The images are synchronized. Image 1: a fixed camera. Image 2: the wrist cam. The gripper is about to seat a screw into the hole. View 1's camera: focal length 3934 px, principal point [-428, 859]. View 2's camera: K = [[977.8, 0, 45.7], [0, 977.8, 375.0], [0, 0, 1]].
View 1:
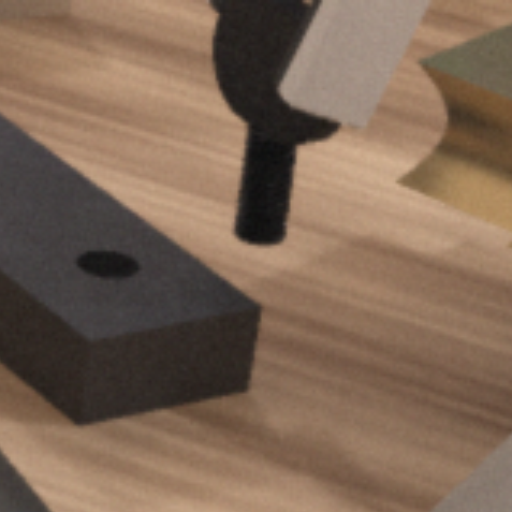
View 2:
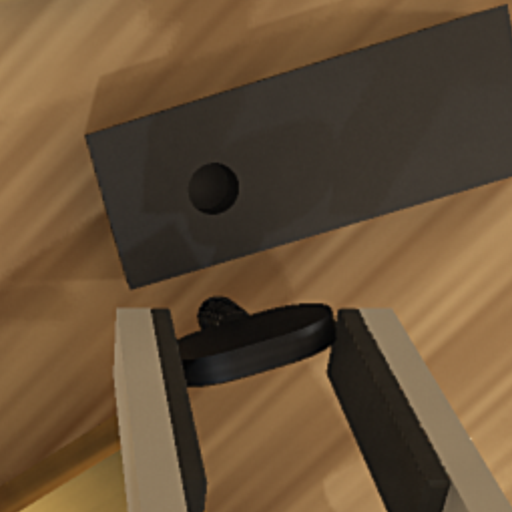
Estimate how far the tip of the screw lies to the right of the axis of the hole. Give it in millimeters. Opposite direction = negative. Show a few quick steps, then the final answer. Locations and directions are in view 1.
Tip at [259, 236], hole at [108, 264]
Gap along the axis ≈ 2.5 mm
Pushed straight in, it lands at [255, 256]
Its miss has a component of 144.8 px to the right
Scale that way ≈ 9.08 px/mm
Offset = 144.8 / 9.08 = 15.9 mm
Answer: 15.9
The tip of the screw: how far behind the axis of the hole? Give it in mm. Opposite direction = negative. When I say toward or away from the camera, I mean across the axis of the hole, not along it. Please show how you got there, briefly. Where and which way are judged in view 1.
Tip at [259, 236], hole at [108, 264]
Gap along the axis ≈ 2.5 mm
Pushed straight in, it lands at [255, 256]
Its miss has a component of 27.2 px away from the viewer
Scale that way ≈ 3.88 px/mm
Offset = 27.2 / 3.88 = 7.0 mm
Answer: 7.0
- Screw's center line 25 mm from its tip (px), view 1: [287, 21]
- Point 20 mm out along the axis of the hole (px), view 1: [131, 96]
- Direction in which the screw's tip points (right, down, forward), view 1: [-0.03, 0.84, 0.54]
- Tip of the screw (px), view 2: [217, 315]
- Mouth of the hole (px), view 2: [213, 189]
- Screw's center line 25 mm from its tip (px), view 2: [258, 353]
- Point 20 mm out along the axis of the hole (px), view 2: [239, 199]
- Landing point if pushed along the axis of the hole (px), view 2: [214, 312]
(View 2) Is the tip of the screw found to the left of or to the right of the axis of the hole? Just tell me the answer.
Right
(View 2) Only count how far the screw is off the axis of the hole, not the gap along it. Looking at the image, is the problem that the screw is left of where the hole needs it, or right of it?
It's right of it.
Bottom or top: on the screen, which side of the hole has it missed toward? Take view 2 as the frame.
bottom
